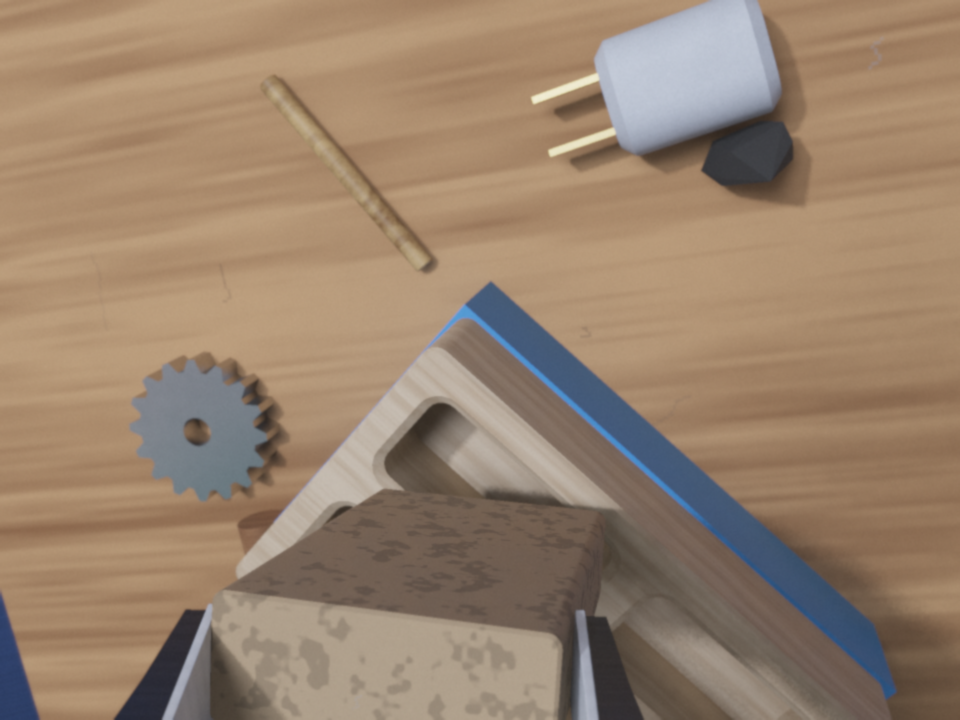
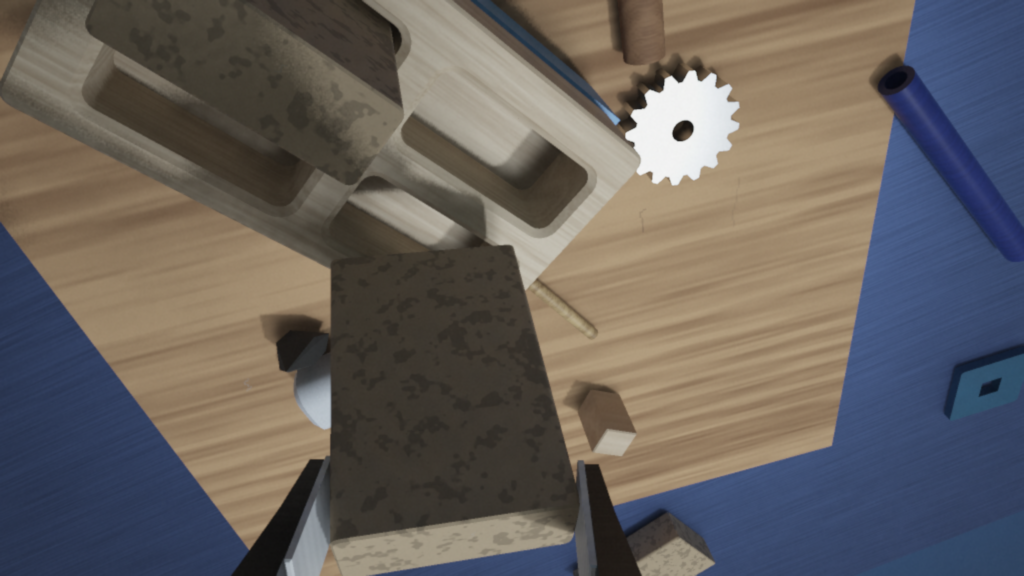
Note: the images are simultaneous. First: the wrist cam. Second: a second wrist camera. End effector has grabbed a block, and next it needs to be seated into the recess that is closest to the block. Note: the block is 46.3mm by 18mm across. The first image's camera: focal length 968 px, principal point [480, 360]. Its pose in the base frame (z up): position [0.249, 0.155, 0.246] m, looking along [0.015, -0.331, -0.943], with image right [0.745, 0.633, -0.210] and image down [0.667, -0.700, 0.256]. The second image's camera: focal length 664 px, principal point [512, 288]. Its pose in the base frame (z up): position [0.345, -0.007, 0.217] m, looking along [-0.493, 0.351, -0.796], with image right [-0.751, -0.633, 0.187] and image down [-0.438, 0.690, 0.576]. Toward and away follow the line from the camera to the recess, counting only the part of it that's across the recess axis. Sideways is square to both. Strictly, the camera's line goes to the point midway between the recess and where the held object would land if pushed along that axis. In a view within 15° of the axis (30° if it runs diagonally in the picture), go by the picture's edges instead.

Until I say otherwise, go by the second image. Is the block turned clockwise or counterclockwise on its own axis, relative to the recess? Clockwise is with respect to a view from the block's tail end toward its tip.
Counterclockwise
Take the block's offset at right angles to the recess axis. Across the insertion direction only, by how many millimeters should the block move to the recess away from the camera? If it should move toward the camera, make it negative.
+0.8 mm
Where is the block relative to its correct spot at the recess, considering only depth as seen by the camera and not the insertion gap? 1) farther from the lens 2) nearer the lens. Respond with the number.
2
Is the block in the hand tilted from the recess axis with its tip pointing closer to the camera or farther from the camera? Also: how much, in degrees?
Closer, 12°
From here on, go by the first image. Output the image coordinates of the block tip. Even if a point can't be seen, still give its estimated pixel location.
[486, 543]
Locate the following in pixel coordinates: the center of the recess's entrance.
[494, 513]
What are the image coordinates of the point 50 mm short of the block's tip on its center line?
[420, 625]
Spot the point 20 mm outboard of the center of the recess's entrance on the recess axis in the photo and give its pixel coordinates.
[473, 555]
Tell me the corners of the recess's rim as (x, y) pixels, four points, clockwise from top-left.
[437, 397], [618, 559], [548, 624], [373, 468]
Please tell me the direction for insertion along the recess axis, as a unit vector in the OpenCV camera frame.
[0.21, -0.26, 0.94]
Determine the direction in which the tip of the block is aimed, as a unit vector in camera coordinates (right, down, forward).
[0.20, -0.06, 0.98]
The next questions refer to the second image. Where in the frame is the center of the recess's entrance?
[425, 251]
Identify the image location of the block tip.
[425, 274]
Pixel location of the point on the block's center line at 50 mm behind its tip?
[447, 443]
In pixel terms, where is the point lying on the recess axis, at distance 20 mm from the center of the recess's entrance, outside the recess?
[431, 292]
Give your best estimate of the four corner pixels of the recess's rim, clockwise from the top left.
[369, 173], [518, 264], [471, 315], [322, 236]
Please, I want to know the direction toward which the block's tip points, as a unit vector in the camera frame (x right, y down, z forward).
[-0.18, -0.73, 0.66]
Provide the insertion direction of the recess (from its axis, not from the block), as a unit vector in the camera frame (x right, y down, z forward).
[-0.19, -0.58, 0.80]
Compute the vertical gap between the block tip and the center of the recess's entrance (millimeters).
12.8 mm
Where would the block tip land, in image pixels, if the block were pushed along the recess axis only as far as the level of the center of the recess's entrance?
[421, 248]
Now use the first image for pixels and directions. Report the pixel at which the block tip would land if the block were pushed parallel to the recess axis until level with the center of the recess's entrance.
[498, 517]
